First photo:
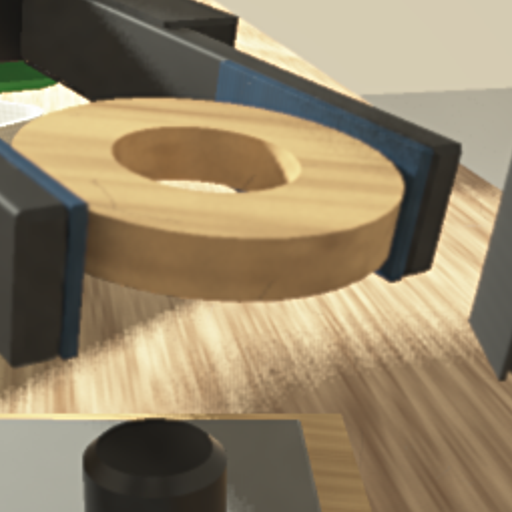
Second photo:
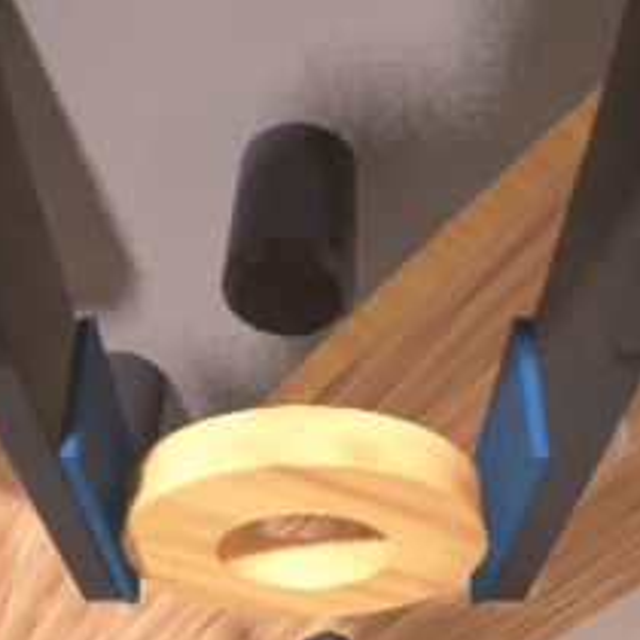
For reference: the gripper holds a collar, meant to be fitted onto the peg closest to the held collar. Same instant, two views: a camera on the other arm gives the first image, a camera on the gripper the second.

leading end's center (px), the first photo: (197, 214)
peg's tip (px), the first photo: (153, 445)
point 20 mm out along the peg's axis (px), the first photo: (151, 316)
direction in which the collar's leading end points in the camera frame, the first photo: [-0.07, 0.87, 0.49]
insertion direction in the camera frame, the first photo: [0.04, 0.92, 0.40]
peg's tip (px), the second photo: (287, 298)
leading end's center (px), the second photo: (304, 501)
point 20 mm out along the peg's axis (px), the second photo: (280, 394)
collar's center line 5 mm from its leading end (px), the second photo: (304, 535)
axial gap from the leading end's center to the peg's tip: 34.6 mm
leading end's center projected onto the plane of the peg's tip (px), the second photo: (314, 322)
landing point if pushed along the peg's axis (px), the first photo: (197, 452)

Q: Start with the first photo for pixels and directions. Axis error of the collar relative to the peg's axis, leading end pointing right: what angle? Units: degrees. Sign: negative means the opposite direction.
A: -7

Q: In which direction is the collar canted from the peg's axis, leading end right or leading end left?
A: left

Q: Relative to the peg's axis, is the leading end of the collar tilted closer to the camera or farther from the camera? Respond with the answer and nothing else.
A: farther

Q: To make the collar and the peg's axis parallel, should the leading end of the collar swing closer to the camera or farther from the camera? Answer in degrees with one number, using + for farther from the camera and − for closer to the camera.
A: -6

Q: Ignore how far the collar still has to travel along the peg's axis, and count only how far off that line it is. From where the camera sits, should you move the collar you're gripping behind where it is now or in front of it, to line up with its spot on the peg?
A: Behind

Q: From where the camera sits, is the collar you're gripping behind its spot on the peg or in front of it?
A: In front

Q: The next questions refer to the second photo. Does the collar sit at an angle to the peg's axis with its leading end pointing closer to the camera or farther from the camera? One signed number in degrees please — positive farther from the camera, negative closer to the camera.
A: -8

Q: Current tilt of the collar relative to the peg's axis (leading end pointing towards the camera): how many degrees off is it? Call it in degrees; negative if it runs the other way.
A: 8

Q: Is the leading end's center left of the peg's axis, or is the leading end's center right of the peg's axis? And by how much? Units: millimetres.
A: right, 4.3 mm

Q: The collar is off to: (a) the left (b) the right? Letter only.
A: b
